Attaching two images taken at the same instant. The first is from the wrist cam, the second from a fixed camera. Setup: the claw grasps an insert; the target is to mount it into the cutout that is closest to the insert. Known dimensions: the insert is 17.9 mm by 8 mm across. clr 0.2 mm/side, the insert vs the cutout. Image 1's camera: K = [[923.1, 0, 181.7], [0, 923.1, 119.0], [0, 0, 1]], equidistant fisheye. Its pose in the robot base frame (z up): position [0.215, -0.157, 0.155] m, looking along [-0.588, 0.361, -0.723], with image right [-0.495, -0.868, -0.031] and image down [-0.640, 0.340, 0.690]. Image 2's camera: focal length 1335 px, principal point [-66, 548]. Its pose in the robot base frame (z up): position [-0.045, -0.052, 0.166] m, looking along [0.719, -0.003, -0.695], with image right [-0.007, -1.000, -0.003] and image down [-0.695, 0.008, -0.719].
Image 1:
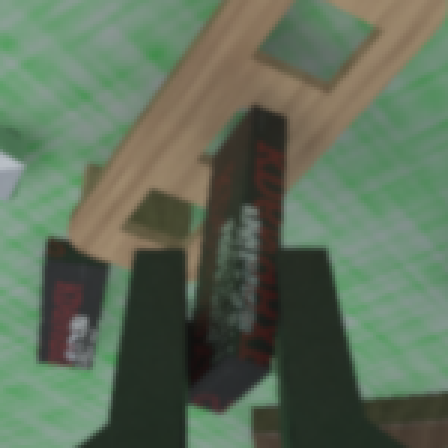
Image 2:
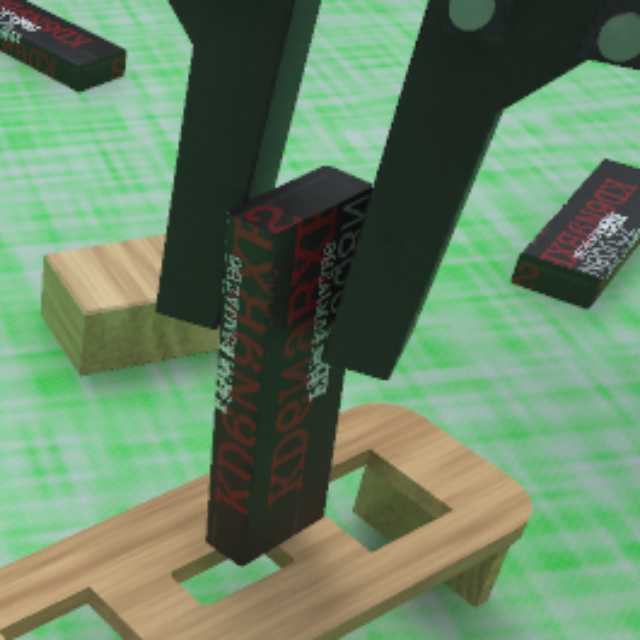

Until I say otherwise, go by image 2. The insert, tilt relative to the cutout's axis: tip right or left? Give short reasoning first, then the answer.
Tip at [265, 527]
50 mm back along its center line: [297, 231]
If it were straight, that would be at [332, 237]
The difference has a component of 36.0 px left
At about 8.19 px/mm, that's 36.0 / 8.19 = 4.4 mm
Its back end leans asin(4.4 / 50) = 5° that way, so its tip points right
=> Right
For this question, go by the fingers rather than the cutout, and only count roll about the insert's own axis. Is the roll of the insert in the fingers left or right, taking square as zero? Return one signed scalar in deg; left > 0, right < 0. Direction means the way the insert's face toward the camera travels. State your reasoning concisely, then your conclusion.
Across its tip, its midline runs from [245, 514] to [284, 541]
Square in the fingers, that would run from [239, 521] to [291, 534]
So it's rolled about 27° left
=> 27
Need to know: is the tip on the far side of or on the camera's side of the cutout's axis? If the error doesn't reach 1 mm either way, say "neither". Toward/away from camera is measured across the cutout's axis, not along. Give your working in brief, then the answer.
Image 2: tip at [265, 527], cutout at [232, 567]
Image 1: tip at [249, 139], cutout at [235, 141]
Let g be the gap along the axis, d the offset away from image 2's camera, and s the offset to the right in image 2
s ≈ 3.4 mm
In image 2 it looks 6.8 mm out along the axis: 0.72 g + 0.69 d - 0.01 s = 6.8
In image 1 it looks -0.4 mm out along the axis: 0.71 g - 0.7 d - 0.1 s = -0.4
Solving: g = 4.8 mm, d = 4.9 mm
=> Far side
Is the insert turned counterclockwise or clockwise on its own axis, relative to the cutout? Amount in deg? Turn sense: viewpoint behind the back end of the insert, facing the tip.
Counterclockwise, 3°
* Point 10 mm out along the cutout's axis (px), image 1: [236, 178]
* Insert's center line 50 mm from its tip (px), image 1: [227, 362]
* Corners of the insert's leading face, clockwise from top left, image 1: [253, 102], [290, 118], [246, 173], [210, 158]
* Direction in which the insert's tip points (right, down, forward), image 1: [0.12, -0.69, 0.71]
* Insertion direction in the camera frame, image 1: [0.03, -0.69, 0.72]
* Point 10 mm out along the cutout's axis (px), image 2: [242, 518]
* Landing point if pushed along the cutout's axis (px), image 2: [259, 550]
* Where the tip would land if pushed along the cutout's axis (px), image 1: [249, 122]
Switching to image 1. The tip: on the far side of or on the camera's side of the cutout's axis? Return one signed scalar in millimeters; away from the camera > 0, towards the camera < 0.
-5.3
